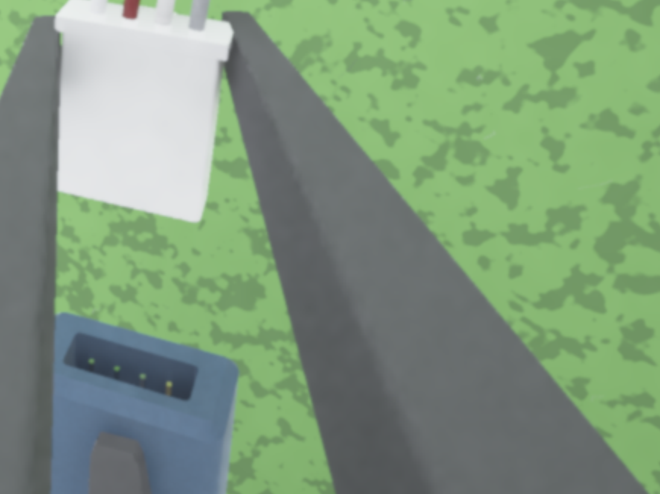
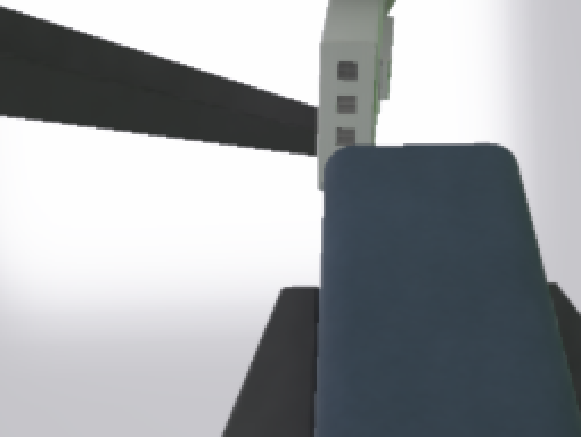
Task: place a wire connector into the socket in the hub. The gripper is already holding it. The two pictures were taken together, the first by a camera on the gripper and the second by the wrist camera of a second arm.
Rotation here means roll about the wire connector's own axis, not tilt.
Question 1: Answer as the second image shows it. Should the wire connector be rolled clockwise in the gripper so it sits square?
Yes
